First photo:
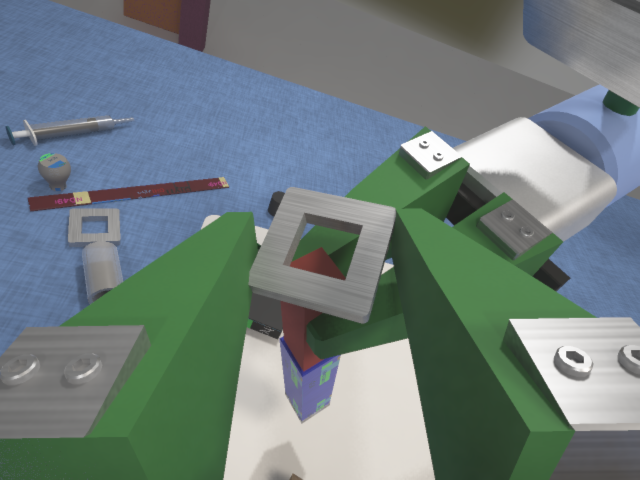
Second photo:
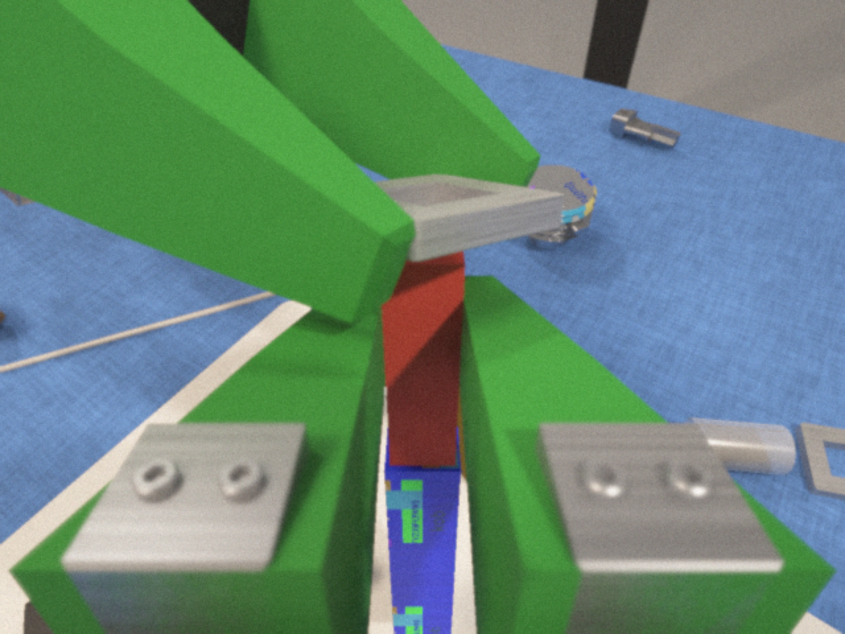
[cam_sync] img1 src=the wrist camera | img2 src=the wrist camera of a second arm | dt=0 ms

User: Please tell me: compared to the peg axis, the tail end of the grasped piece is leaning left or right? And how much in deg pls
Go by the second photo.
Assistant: 0 deg
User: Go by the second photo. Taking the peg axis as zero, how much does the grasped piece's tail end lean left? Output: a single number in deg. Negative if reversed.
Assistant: 0
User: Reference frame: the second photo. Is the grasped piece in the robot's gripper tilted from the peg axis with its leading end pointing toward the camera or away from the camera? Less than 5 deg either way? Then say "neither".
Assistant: toward
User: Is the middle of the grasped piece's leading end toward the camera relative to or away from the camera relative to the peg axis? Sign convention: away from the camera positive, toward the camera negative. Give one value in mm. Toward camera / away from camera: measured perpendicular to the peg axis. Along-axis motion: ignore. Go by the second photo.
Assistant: -4.9
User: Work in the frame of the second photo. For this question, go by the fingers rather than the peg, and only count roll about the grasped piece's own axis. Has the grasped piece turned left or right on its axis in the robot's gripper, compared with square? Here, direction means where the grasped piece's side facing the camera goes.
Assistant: left
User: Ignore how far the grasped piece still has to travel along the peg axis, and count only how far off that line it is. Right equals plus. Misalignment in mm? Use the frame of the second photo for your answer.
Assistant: 1.4 mm
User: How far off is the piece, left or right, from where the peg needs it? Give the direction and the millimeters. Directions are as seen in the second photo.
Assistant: 1.4 mm right
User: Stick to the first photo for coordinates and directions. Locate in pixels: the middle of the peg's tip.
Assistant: (313, 276)
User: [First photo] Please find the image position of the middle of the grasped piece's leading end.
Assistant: (325, 254)
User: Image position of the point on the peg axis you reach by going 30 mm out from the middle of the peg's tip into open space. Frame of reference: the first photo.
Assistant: (316, 215)
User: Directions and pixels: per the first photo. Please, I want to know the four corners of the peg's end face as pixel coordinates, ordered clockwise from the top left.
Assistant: (277, 268), (321, 246), (350, 284), (304, 309)
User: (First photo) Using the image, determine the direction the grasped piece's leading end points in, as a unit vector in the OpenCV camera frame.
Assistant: [0.11, 0.50, 0.86]
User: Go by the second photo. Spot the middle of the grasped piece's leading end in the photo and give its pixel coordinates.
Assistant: (429, 224)
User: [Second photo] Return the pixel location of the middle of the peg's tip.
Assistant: (422, 245)
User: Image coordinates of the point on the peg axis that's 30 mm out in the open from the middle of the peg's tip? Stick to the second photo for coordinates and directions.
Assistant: (422, 90)
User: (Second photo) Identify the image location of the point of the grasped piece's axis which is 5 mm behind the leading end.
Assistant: (429, 198)
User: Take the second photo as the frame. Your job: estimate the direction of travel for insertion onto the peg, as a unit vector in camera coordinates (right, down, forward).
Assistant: [0.00, 0.84, 0.55]
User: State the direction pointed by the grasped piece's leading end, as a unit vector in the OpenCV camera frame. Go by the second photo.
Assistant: [0.01, 0.92, 0.39]
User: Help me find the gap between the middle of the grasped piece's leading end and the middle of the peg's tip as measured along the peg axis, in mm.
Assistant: 6.8 mm
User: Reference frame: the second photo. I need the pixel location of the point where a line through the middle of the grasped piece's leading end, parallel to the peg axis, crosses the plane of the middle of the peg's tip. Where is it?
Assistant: (429, 256)
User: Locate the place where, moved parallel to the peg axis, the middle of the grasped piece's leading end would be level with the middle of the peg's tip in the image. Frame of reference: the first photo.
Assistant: (324, 266)
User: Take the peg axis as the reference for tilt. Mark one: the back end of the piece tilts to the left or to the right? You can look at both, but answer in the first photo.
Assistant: left
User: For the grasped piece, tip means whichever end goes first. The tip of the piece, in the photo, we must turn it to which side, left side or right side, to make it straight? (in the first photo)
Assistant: left
